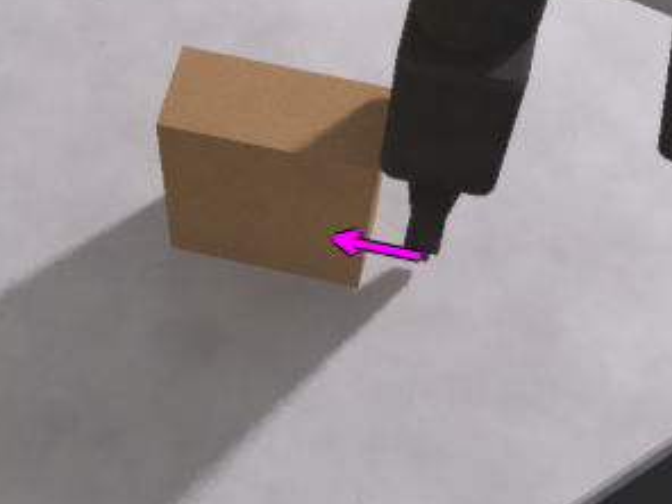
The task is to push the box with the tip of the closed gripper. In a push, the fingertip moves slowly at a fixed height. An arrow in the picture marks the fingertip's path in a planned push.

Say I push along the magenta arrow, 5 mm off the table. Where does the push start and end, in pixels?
From [418, 256] to [336, 238]

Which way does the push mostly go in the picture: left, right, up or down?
left

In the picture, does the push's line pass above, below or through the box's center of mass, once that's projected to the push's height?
Through it

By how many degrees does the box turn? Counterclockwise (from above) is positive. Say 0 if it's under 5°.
0
